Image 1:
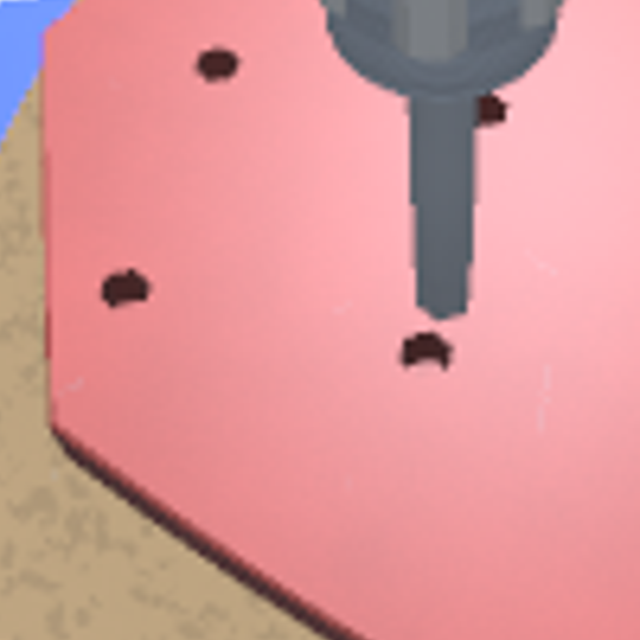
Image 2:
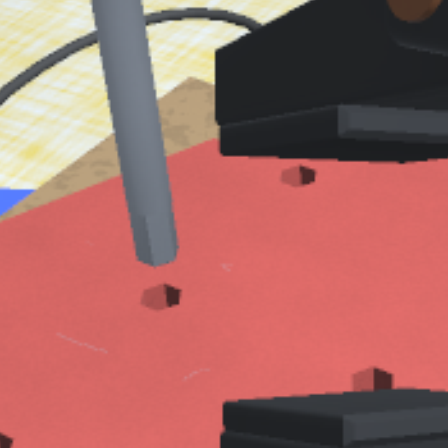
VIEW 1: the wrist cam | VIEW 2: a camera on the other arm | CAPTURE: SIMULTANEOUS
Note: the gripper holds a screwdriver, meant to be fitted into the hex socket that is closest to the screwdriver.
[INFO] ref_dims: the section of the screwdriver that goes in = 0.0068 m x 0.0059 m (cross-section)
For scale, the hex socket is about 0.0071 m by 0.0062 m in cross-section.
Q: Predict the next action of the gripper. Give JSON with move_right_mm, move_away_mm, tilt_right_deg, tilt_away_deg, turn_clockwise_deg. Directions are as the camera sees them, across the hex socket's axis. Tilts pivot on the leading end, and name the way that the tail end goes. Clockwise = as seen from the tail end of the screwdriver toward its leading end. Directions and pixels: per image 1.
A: {"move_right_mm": -2.1, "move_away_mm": -2.0, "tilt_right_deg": 0, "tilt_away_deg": 1, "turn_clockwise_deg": -2}
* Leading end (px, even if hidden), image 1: (443, 299)
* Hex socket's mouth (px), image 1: (426, 353)
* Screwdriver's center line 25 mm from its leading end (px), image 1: (443, 185)
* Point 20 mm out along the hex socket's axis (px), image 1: (424, 272)
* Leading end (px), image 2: (158, 255)
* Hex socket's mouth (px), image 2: (160, 297)
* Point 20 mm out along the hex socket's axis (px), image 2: (145, 195)
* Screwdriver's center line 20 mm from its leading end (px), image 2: (140, 146)
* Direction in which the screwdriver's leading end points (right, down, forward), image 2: [0.03, 0.79, 0.61]
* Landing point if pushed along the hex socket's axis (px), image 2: (166, 307)
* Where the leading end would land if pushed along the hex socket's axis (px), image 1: (443, 340)
